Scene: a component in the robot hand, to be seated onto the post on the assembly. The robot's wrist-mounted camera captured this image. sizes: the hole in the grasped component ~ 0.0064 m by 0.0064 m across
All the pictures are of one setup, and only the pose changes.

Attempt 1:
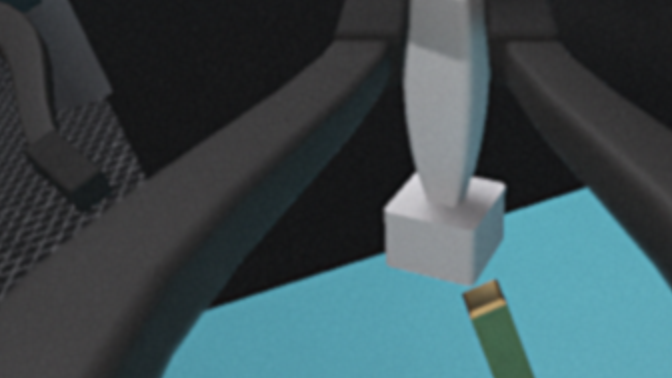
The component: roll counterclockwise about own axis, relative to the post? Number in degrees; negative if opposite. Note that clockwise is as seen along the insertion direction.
-34
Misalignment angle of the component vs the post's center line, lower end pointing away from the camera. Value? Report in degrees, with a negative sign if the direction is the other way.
-1
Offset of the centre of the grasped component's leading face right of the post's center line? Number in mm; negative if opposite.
-2.7

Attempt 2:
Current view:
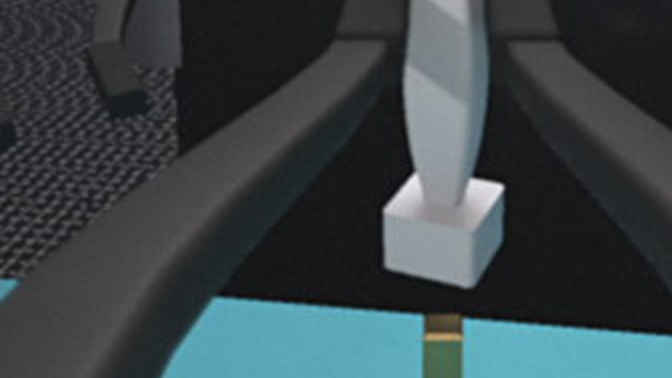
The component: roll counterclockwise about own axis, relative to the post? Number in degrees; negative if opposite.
-21
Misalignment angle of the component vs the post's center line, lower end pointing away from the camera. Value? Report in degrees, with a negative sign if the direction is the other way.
+2
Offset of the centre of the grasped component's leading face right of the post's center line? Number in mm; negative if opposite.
+0.2

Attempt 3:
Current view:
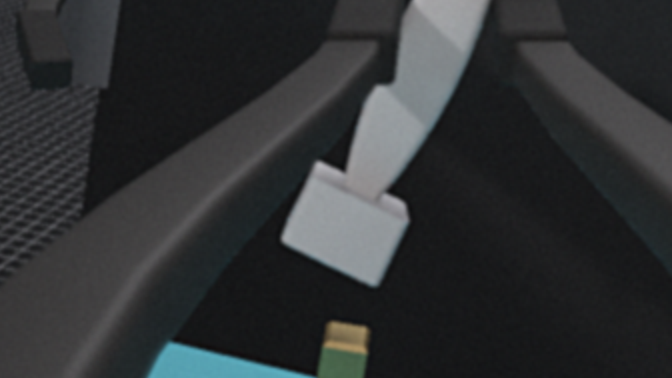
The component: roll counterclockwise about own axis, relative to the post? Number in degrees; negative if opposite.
0
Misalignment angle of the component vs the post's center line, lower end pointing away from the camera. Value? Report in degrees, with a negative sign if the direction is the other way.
-13
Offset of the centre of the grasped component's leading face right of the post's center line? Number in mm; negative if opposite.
-4.1

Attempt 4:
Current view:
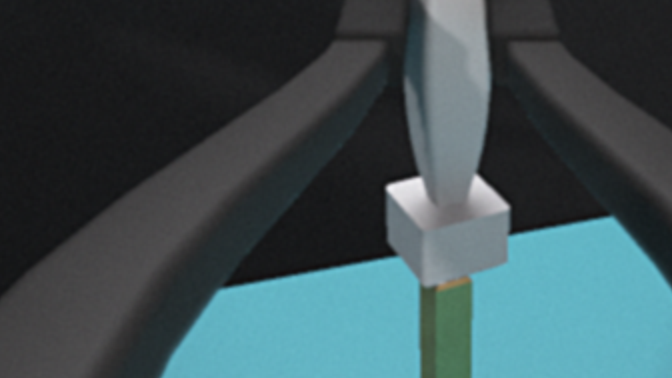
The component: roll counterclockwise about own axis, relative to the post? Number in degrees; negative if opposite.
0
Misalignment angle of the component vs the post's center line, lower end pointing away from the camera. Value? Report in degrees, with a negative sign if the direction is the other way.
0
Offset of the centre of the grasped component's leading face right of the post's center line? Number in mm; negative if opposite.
+0.1

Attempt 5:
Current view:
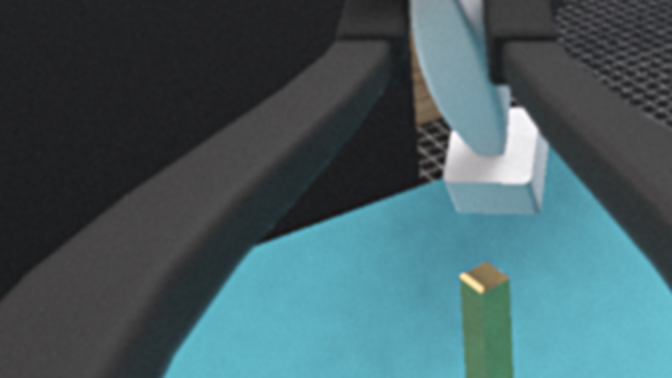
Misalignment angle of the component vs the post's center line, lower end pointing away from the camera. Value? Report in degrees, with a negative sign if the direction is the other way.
+23
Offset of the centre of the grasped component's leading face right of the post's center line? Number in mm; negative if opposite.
+3.8

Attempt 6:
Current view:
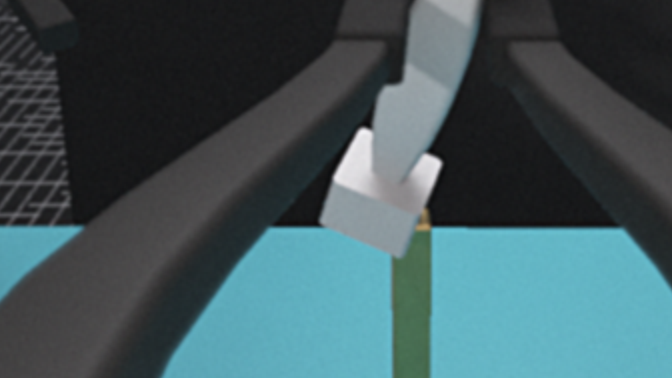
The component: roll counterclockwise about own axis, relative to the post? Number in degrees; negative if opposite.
-20
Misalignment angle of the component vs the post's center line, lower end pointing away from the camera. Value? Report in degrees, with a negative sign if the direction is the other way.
+12
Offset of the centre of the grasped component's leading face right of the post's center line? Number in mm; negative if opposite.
-5.8

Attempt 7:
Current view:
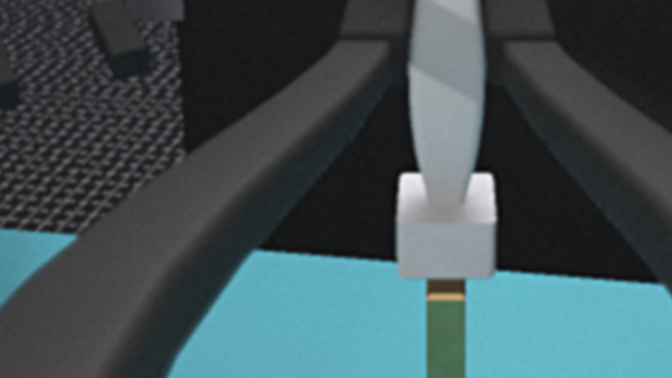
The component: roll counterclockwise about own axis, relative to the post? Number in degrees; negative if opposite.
0
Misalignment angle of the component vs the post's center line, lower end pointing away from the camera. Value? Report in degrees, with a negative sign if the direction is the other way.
0
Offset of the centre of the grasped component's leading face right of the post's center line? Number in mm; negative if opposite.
0.0

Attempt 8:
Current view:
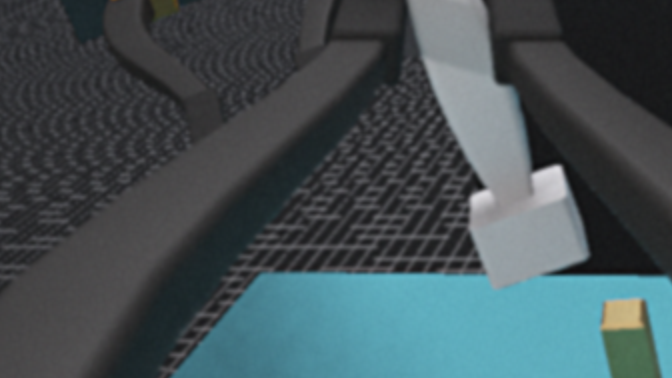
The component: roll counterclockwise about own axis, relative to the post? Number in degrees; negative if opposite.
+13
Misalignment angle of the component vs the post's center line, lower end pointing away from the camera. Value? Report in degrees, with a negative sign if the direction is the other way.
-9
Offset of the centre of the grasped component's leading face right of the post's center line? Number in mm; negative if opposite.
-9.5
